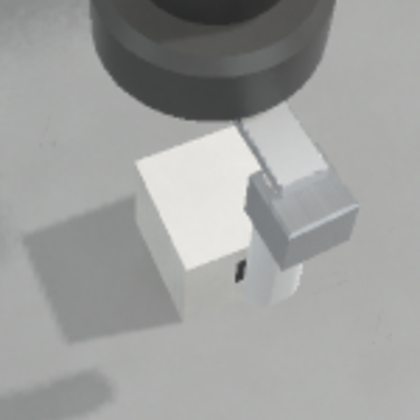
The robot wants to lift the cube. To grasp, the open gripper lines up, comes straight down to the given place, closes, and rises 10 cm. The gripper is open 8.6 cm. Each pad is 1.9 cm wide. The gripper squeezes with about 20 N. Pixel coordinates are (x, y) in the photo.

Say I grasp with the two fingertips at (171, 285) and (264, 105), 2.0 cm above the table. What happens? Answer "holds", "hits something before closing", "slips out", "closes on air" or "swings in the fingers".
hits something before closing
